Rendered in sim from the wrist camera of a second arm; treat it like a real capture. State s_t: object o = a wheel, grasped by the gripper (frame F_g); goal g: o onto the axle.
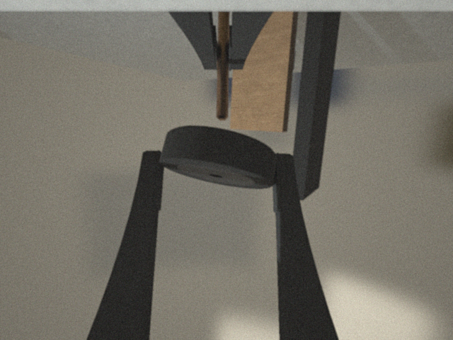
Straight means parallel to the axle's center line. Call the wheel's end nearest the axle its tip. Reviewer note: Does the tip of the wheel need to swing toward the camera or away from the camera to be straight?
The tip needs to swing 6° toward the camera.

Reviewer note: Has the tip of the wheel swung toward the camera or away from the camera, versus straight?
The tip has swung 6° away from the camera.

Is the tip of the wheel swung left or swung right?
It's swung right.

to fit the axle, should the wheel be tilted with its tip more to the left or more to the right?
left

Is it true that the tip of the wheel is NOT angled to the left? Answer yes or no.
yes

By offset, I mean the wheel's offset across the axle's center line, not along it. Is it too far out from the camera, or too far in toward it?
Too far in toward the camera, 4 mm.

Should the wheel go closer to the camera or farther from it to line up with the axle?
Farther

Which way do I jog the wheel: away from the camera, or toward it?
away
